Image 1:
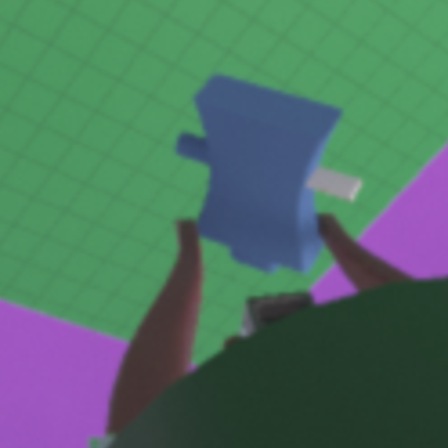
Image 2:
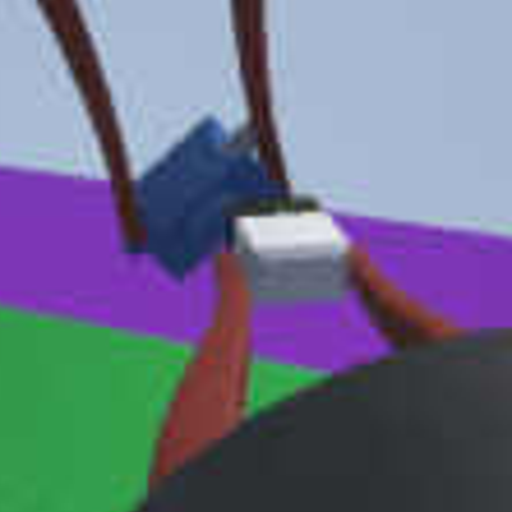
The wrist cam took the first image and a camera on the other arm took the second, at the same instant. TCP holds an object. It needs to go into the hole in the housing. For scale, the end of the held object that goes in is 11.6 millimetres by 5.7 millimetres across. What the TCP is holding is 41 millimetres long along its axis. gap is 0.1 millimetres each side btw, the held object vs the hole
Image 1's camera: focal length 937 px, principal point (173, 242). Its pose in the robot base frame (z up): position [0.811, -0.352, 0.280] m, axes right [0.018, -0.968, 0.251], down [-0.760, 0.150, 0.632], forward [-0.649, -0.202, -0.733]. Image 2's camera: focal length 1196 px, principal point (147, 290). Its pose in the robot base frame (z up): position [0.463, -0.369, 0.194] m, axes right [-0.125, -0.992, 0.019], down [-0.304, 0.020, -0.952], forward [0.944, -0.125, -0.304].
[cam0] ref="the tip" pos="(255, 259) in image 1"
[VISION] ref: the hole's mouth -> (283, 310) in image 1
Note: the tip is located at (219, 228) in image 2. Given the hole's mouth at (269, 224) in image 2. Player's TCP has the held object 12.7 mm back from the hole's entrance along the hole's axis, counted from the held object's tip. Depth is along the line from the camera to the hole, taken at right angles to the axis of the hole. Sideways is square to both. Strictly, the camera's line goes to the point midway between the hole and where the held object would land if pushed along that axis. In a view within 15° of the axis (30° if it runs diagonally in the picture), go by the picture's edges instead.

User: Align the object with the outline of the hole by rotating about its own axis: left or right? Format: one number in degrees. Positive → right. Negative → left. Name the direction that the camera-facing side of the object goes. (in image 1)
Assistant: 39
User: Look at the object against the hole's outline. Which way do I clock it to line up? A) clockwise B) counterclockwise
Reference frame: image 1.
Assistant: B
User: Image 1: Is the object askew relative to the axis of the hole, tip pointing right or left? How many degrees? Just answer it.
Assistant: 3 degrees right
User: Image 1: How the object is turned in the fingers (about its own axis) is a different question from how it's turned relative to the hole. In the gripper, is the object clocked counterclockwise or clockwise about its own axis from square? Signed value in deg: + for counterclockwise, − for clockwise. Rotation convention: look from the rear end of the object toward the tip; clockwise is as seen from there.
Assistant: -31
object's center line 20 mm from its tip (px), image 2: (198, 198)
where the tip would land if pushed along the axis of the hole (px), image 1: (249, 296)
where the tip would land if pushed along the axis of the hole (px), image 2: (232, 253)
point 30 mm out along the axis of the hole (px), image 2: (237, 171)
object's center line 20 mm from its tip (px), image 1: (260, 189)
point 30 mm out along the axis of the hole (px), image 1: (302, 215)
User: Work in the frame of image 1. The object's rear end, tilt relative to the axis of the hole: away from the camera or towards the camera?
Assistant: away
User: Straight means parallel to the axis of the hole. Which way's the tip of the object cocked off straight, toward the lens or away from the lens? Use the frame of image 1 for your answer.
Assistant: Toward
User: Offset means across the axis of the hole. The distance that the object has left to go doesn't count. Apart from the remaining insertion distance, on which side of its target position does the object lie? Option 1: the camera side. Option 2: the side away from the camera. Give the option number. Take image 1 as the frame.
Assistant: 2
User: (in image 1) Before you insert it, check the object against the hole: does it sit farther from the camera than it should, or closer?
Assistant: Farther
